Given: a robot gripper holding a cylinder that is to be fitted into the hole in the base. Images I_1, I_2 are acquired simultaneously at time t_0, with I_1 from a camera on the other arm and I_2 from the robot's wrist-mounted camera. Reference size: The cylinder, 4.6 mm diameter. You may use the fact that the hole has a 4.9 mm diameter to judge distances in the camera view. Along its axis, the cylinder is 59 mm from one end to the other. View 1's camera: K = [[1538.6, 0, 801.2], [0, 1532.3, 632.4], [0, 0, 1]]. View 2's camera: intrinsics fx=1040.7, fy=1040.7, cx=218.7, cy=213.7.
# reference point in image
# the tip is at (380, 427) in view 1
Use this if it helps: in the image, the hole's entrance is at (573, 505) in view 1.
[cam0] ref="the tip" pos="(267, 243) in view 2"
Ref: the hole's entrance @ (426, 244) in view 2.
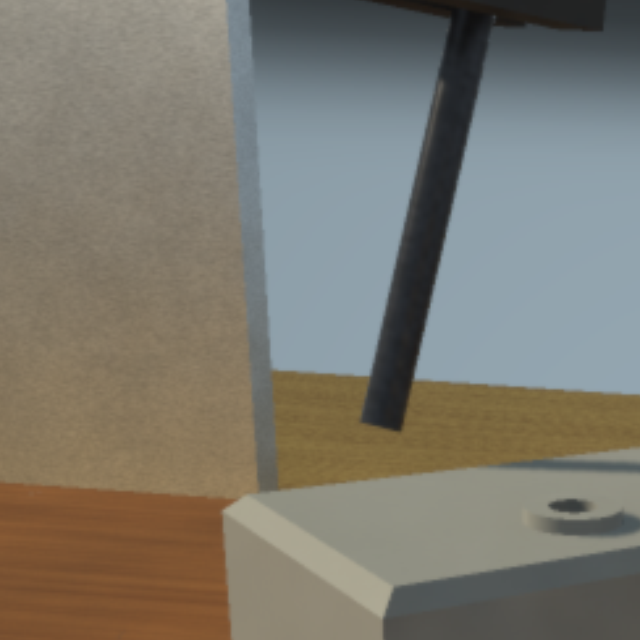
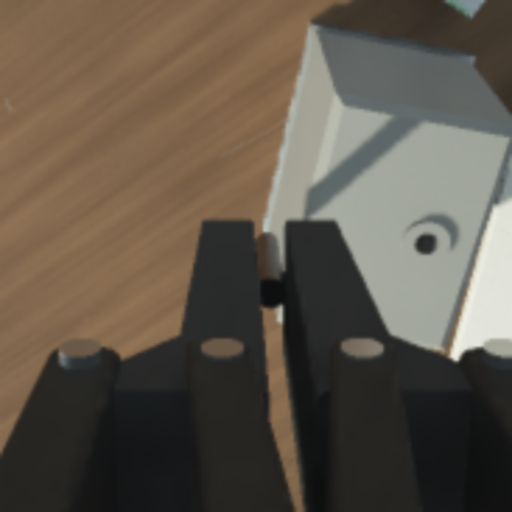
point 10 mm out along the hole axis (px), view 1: (573, 405)
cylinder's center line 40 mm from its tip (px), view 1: (461, 69)
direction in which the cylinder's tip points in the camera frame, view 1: [-0.24, 0.97, 0.06]
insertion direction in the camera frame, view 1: [-0.06, 0.94, 0.34]
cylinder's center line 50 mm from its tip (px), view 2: (270, 283)
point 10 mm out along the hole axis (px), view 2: (435, 266)
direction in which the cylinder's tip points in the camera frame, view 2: [0.04, -0.09, 0.99]
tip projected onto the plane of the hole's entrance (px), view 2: (266, 239)
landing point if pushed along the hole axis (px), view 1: (381, 442)
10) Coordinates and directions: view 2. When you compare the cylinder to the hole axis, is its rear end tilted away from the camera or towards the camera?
towards
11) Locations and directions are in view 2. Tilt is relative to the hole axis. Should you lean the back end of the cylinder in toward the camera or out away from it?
away
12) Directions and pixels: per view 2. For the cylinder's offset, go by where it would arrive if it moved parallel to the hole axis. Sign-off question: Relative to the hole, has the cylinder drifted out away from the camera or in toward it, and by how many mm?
In toward the camera, 9.5 mm
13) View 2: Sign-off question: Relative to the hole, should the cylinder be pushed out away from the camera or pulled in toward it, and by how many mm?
Out away from the camera, 9.5 mm
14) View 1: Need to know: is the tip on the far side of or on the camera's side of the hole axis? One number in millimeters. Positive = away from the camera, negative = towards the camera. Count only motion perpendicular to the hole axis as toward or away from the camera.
25.9
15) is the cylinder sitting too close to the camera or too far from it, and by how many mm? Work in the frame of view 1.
too far from the camera, 25.9 mm
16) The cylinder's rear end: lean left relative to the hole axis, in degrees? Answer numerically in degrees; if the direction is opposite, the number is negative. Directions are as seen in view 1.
-14
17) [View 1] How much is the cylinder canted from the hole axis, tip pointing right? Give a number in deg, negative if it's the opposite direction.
-14
